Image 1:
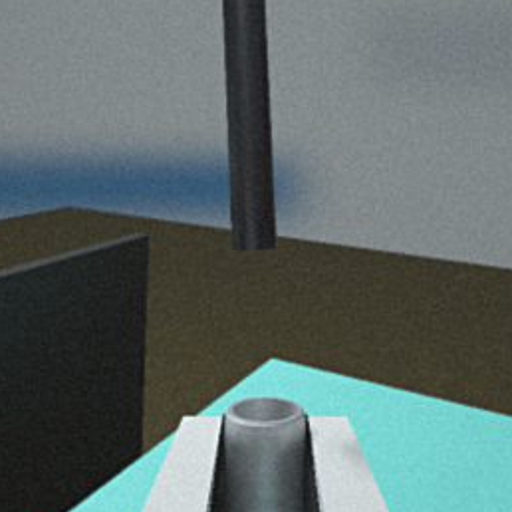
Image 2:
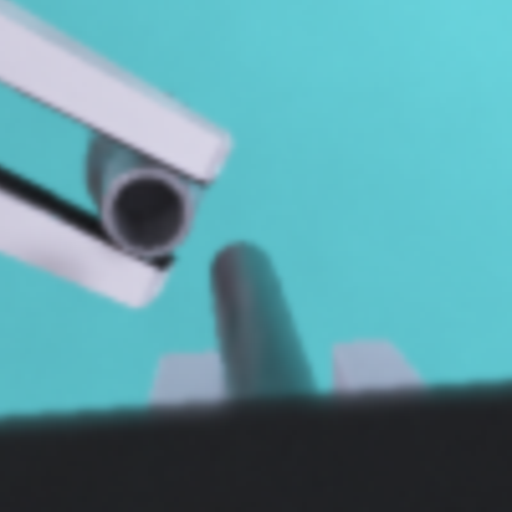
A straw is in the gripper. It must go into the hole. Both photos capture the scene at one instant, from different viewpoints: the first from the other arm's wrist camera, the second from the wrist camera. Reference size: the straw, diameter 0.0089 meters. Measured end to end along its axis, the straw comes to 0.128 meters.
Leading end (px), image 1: [254, 247]
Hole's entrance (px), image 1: [265, 409]
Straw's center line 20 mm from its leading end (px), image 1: [250, 144]
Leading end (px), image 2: [242, 274]
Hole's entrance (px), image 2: [148, 213]
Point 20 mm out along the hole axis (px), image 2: [149, 239]
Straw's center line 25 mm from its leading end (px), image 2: [249, 304]
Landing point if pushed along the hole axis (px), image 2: [232, 239]
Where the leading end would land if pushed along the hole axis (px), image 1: [254, 384]

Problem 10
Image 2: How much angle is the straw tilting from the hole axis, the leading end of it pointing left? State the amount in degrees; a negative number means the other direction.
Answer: -1

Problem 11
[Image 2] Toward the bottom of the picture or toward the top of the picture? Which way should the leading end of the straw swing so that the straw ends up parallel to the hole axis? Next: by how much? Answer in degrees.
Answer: 4° up

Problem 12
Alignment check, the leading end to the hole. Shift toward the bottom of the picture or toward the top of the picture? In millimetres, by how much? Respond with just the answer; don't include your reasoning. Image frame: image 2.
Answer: 4.1 mm up

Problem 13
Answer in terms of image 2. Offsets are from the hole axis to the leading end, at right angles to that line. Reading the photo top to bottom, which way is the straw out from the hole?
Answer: Toward the bottom

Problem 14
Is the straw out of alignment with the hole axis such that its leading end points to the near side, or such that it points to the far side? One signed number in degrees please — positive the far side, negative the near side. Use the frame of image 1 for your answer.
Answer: 3

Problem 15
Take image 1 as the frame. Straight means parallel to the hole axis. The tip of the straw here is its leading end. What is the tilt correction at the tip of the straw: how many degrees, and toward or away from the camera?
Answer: 3° toward the camera

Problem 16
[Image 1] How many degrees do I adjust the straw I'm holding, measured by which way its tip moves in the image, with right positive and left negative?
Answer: -3°

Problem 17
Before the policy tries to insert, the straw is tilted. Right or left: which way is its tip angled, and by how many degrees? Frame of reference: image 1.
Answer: Right, 3 degrees
